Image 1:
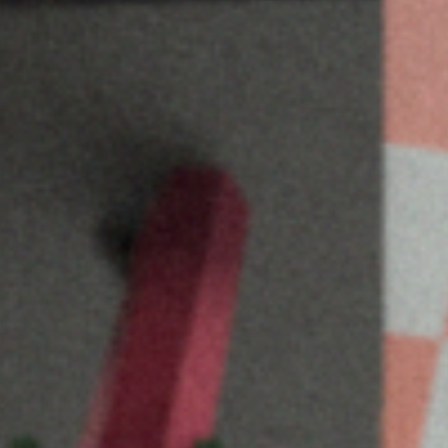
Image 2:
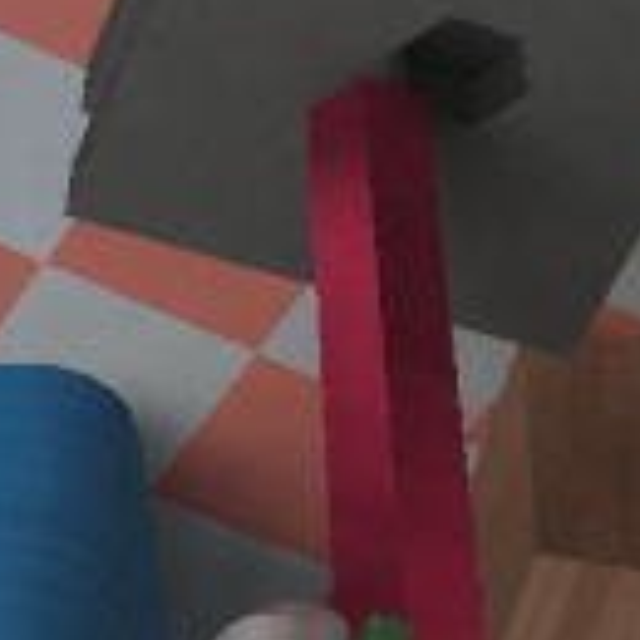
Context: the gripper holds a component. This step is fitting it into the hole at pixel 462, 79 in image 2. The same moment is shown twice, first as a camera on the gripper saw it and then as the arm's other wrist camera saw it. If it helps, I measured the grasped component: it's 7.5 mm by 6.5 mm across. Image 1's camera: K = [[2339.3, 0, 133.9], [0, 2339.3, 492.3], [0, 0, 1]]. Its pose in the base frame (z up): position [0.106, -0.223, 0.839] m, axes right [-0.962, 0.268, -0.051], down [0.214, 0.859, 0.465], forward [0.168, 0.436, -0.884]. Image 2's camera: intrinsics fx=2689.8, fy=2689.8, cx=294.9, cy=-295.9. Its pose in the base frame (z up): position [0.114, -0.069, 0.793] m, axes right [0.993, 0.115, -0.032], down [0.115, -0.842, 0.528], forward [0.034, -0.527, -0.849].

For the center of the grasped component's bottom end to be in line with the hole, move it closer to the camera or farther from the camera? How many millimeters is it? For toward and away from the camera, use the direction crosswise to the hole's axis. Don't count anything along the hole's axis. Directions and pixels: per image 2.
closer, 1.4 mm
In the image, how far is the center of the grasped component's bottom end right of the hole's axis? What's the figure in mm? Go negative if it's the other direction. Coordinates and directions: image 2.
-5.1
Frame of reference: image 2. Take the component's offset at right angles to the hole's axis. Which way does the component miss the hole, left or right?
left
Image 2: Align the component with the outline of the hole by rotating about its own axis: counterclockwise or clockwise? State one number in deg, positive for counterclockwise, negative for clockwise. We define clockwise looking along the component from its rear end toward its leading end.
+2.7
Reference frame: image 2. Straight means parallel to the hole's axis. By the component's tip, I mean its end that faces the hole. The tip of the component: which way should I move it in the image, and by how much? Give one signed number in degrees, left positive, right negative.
-3.7°
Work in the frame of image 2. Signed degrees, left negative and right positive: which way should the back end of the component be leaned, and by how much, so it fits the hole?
-3.7°
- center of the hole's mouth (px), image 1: (144, 238)
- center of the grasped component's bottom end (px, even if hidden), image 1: (200, 206)
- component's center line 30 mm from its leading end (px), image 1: (157, 389)
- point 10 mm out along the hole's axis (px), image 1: (138, 291)
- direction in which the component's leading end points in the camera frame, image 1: [0.11, -0.48, 0.87]
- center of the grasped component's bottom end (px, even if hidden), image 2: (369, 123)
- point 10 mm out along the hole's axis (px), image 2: (466, 203)
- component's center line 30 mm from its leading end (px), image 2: (406, 564)
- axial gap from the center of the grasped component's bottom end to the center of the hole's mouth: 2.0 mm
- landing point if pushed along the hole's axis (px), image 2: (369, 99)
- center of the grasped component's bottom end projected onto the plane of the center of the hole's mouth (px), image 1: (201, 196)
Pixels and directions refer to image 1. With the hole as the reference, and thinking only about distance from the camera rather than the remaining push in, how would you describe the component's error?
Closer to the camera than the target
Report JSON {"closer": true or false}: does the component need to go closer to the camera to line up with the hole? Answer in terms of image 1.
{"closer": false}
